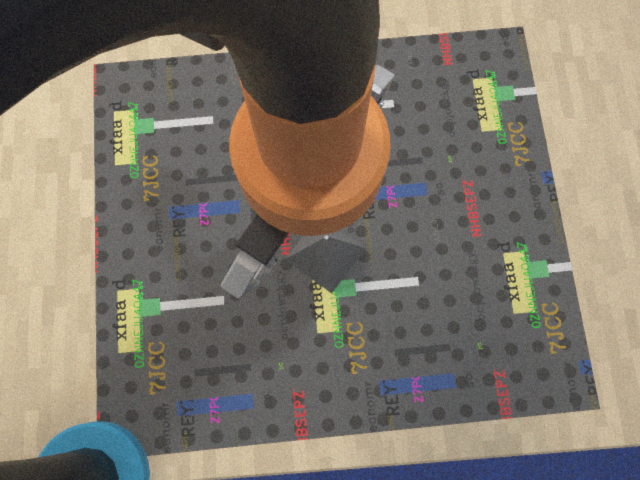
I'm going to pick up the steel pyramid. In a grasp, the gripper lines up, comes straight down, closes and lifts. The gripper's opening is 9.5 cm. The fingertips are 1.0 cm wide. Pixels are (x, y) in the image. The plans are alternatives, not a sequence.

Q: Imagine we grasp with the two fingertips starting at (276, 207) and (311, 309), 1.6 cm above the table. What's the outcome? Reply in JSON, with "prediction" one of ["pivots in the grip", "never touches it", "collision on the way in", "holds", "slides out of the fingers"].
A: {"prediction": "slides out of the fingers"}

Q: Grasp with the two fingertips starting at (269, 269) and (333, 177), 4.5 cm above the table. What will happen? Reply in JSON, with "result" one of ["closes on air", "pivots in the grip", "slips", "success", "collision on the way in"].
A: {"result": "closes on air"}
